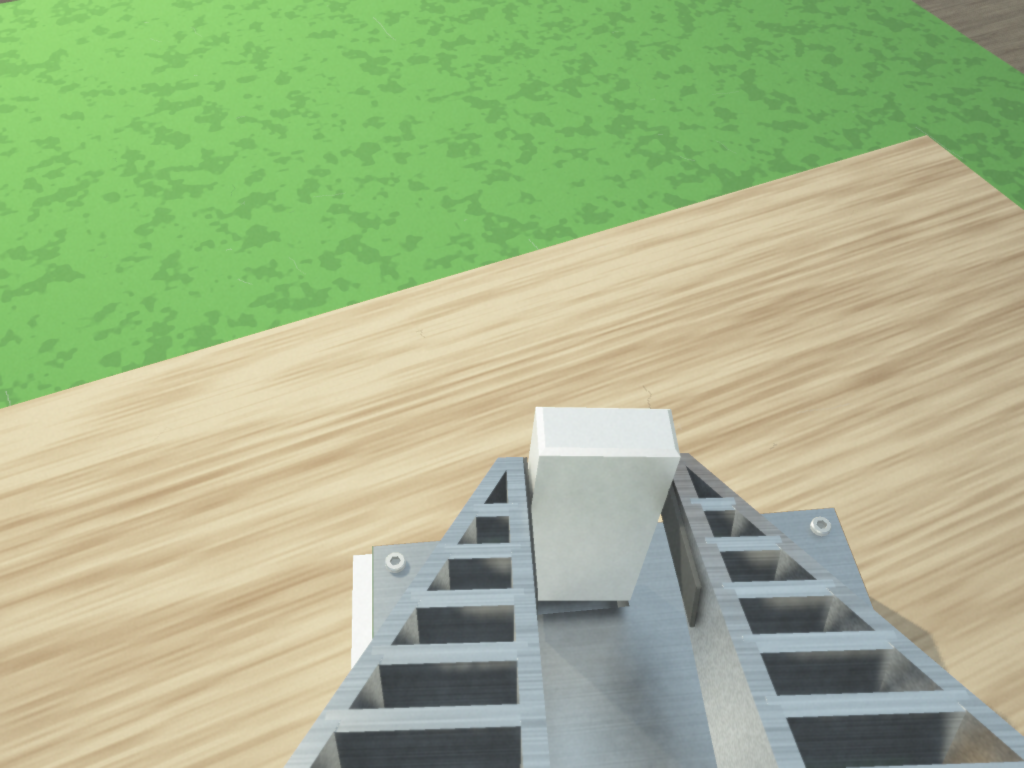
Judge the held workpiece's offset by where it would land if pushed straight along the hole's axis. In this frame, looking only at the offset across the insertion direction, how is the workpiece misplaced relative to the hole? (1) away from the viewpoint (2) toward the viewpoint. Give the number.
2
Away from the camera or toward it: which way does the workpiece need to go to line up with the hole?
away
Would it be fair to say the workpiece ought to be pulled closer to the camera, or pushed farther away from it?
pushed
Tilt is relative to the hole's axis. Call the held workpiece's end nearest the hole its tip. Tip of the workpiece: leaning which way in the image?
Left
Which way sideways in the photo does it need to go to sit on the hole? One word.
left
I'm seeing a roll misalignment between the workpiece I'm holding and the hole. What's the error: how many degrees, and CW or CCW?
4° CW
